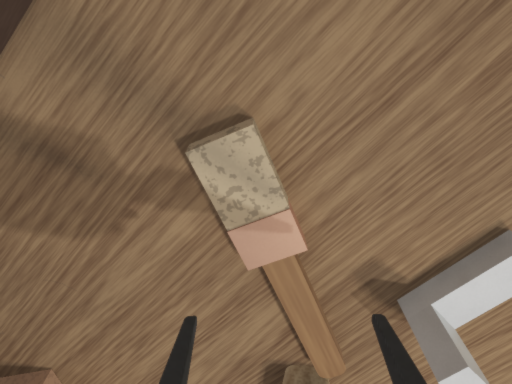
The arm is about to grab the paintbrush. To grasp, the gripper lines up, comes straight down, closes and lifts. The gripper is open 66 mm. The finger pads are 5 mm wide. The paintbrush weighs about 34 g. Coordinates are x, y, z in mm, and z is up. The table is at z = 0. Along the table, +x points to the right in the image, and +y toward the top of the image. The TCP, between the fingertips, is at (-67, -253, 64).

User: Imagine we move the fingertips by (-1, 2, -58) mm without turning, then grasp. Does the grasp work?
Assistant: Yes.
